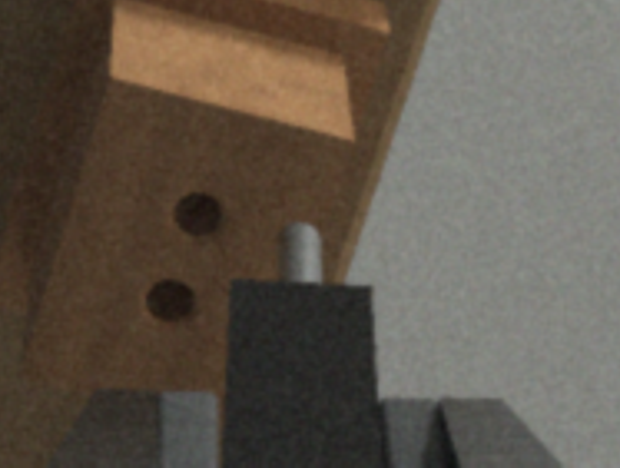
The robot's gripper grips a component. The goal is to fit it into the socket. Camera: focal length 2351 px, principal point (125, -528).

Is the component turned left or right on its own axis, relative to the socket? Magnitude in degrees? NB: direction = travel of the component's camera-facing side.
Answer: Left, 15°

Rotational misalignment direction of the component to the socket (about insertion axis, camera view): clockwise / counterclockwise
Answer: counterclockwise

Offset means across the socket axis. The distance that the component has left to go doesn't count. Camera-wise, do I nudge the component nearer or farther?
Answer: farther

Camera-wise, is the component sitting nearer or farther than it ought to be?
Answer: nearer

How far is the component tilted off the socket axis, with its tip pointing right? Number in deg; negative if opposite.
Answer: +3
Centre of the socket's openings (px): (184, 261)
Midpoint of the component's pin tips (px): (296, 290)
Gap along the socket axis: 7.4 mm
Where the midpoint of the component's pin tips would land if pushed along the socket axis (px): (289, 204)
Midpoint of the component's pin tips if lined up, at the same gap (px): (184, 350)
